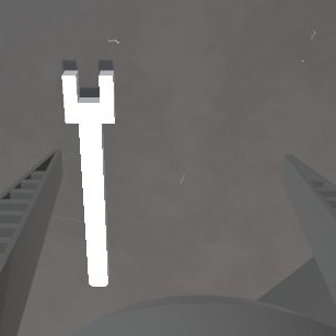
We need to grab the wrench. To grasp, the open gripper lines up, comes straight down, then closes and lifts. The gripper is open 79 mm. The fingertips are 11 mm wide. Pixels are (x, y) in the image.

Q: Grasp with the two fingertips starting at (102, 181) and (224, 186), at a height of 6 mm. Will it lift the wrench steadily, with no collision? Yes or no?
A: No
